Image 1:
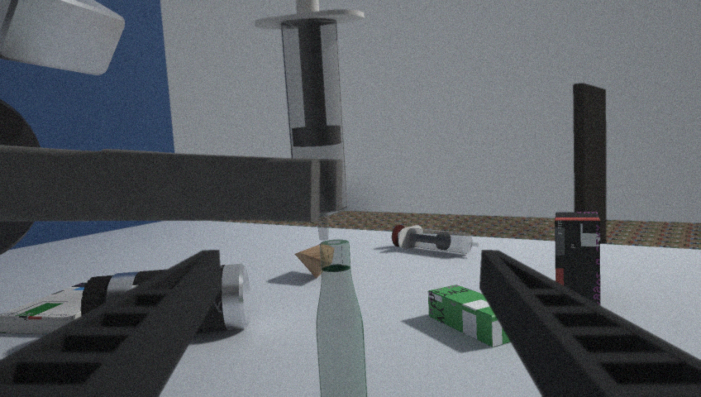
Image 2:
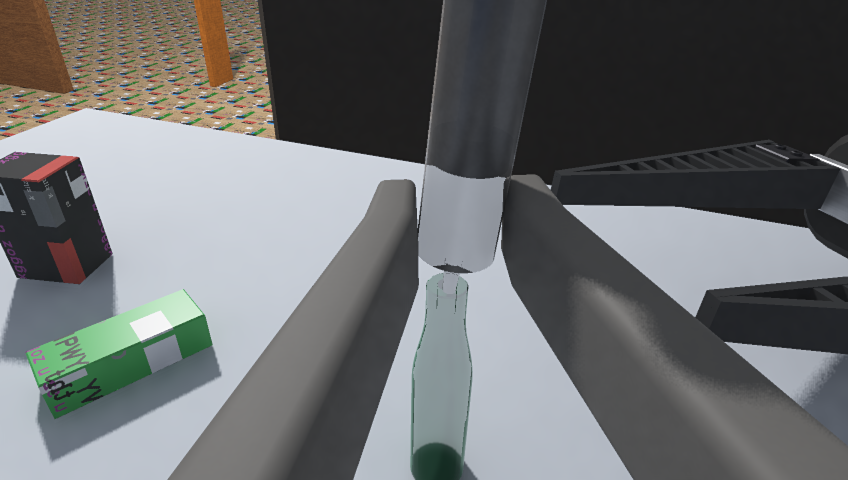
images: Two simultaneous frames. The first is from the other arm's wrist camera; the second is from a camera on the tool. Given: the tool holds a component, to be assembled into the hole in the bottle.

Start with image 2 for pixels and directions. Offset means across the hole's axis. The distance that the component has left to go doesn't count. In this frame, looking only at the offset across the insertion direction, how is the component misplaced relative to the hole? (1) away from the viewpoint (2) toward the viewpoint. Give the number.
2
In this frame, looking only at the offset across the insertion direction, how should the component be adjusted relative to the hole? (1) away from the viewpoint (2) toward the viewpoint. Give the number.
1
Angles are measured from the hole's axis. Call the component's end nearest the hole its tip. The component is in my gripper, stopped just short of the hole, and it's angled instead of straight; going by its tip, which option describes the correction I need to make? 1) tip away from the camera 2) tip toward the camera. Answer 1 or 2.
1
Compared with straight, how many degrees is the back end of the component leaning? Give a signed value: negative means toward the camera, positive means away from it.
+2°
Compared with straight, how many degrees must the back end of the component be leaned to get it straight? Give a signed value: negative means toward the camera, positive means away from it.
-2°
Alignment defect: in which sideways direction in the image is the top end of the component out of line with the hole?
Right
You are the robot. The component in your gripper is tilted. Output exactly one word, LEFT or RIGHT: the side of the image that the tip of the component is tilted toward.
LEFT
